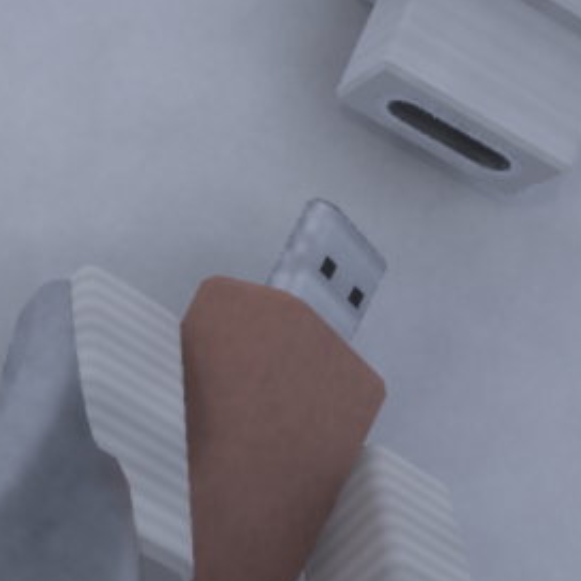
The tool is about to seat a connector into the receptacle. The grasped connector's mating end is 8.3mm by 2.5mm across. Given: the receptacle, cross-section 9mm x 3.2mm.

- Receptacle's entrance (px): [449, 135]
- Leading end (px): [349, 232]
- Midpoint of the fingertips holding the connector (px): [240, 420]
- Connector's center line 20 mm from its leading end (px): [206, 521]
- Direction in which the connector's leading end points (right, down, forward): [0.44, -0.89, 0.14]
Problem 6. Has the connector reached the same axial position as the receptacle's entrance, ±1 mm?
No
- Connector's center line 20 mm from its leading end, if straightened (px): [219, 527]
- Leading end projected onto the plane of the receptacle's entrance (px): [405, 104]
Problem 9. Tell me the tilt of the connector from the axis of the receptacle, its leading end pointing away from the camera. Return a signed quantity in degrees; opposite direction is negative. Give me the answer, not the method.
1
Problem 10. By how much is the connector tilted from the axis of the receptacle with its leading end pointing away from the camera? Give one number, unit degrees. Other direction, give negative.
1
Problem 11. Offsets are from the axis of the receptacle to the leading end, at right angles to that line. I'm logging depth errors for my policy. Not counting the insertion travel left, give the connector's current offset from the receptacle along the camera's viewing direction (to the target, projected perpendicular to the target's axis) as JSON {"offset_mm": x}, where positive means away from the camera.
{"offset_mm": -1.8}
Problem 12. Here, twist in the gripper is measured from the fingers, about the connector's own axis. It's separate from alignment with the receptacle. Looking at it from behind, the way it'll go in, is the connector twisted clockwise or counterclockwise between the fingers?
clockwise
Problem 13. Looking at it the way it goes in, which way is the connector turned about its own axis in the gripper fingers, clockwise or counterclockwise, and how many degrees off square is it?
26° clockwise
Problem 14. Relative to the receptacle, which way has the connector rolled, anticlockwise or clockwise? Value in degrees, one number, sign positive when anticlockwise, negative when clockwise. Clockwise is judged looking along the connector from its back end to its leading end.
-36
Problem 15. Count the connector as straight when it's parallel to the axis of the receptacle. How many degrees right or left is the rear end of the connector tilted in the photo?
2° left.
